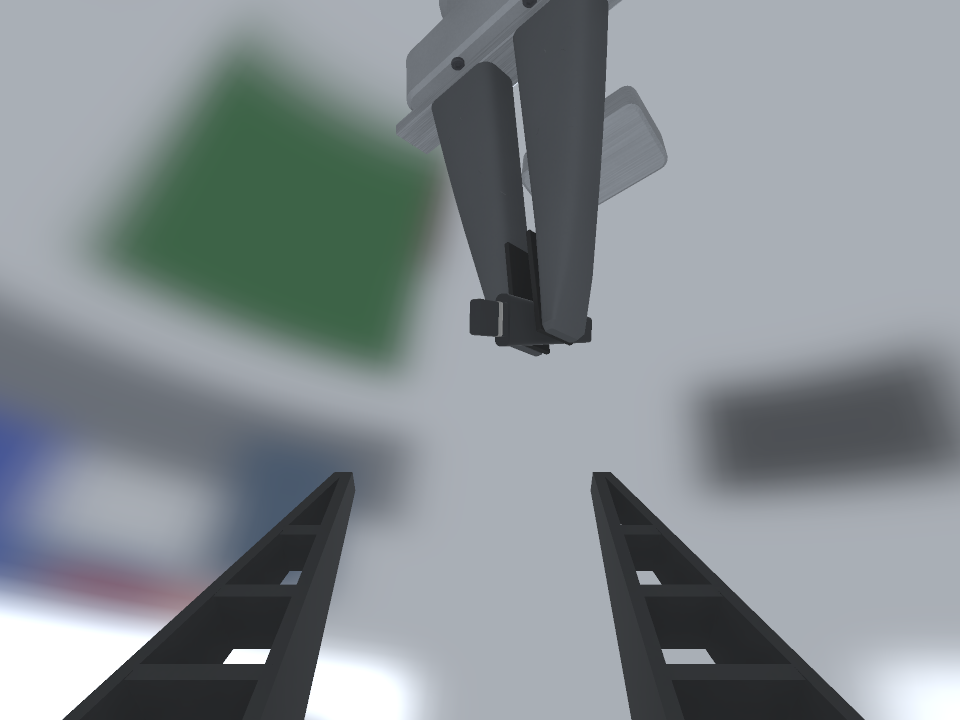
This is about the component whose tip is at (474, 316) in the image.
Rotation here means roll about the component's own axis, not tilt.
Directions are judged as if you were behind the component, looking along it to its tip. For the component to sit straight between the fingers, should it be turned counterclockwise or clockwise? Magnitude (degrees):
Clockwise, 18 degrees
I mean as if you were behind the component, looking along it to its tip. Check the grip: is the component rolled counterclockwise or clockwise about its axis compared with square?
Counterclockwise
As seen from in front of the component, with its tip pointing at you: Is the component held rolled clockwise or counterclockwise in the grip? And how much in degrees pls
Clockwise, 18 degrees
